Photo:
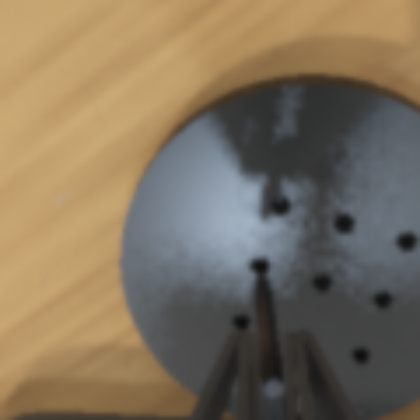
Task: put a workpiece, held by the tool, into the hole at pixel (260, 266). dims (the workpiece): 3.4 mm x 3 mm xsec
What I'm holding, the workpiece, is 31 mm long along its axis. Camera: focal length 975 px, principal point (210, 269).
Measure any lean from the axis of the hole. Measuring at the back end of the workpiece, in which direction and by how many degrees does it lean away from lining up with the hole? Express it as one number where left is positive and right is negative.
-4°
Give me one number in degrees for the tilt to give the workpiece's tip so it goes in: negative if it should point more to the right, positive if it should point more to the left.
-4°
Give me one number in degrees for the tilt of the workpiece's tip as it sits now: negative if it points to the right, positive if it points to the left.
+4°
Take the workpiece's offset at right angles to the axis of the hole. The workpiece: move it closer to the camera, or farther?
Farther
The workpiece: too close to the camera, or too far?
Too close
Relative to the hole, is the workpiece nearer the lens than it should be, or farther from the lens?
Nearer
